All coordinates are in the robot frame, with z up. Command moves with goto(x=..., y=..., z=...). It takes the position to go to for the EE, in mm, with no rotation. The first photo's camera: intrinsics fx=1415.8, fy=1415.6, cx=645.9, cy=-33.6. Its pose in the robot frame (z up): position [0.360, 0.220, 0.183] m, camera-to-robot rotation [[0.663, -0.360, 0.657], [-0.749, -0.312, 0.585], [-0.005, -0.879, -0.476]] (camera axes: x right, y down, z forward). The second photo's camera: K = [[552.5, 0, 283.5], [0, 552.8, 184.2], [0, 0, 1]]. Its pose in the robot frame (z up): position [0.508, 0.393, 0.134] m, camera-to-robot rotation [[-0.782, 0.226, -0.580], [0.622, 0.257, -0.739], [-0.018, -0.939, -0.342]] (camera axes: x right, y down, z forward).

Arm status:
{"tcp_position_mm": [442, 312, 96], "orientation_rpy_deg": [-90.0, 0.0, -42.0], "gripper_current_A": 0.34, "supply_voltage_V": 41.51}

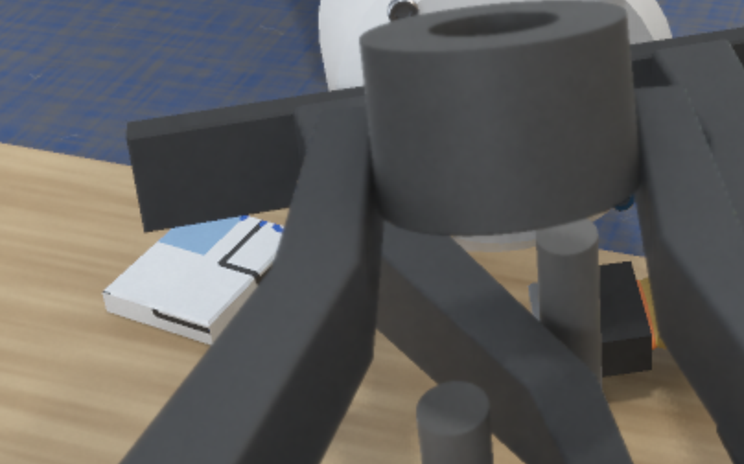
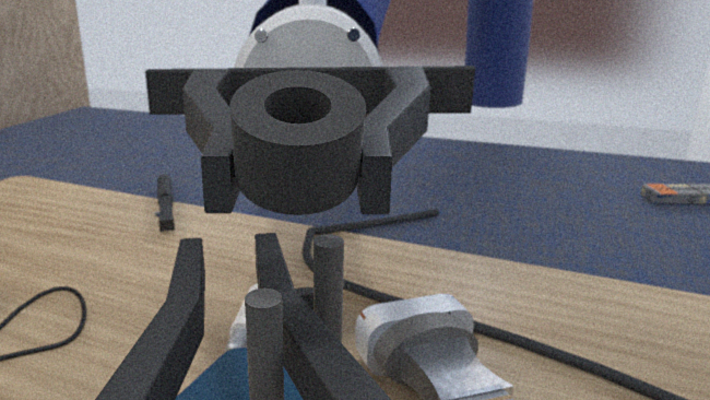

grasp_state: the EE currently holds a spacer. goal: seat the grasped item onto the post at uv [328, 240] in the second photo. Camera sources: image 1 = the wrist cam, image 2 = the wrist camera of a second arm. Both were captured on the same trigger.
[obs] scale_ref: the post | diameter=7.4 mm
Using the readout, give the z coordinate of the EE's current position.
96 mm
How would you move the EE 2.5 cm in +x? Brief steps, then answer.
Now at [442, 312, 96]
Move by [25, 0, 0]
x: 442 + 25 = 467
y: 312 + 0 = 312
z: 96 + 0 = 96
Answer: goto(x=467, y=312, z=96)
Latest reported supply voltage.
41.51 V
